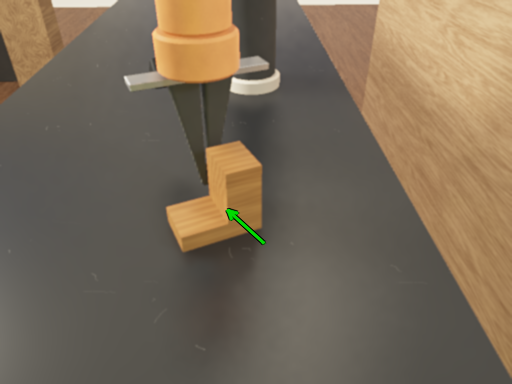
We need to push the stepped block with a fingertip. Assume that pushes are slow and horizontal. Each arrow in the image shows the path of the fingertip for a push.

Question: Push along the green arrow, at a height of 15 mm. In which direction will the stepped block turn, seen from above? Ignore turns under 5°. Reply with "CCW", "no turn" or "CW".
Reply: no turn
